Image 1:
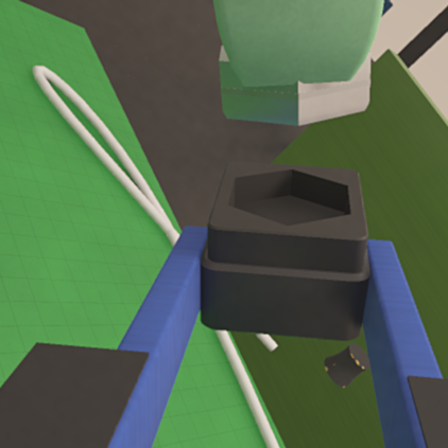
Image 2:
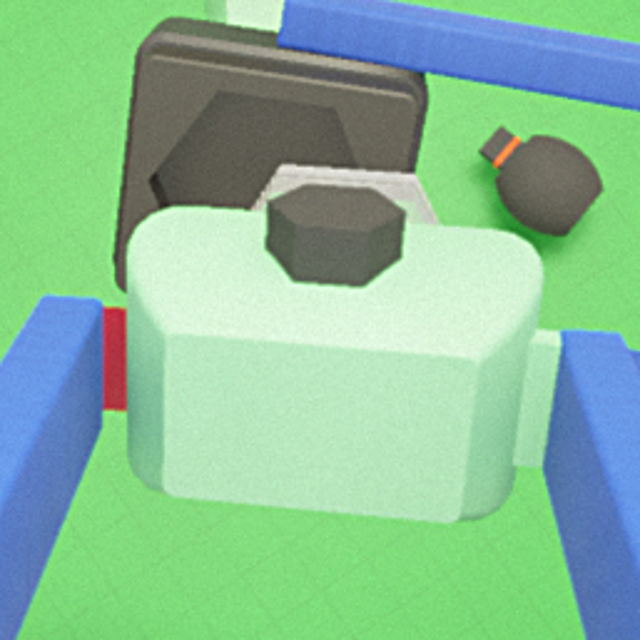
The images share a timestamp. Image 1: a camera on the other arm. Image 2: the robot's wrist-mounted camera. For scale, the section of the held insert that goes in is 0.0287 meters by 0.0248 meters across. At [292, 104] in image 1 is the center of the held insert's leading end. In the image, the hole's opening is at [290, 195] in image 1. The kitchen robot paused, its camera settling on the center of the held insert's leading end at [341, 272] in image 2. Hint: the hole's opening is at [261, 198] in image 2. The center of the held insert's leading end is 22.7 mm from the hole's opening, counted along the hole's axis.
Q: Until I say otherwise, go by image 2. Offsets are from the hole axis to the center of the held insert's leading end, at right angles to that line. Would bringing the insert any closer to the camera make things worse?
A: No
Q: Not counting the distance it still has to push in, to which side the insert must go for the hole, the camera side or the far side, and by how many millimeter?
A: To the camera side, 1.0 mm.
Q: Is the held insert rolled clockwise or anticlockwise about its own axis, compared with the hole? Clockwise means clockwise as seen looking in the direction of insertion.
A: Anticlockwise
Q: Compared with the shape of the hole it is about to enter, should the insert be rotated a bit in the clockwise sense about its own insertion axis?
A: Yes
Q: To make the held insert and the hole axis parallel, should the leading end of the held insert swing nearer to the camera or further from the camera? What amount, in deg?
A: Further, 5 deg
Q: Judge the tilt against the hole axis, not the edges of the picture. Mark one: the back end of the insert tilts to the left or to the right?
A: left
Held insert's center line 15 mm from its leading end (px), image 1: [291, 16]
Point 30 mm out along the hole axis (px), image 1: [301, 50]
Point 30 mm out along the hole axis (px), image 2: [243, 270]
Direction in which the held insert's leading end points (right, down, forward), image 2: [0.14, -0.47, 0.87]
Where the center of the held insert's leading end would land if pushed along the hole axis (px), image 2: [343, 217]
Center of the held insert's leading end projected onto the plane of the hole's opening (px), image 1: [284, 216]
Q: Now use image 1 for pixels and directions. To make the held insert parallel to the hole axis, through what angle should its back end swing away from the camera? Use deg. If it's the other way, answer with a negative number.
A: -2
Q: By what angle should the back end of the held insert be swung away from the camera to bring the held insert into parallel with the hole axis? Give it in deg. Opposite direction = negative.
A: -2
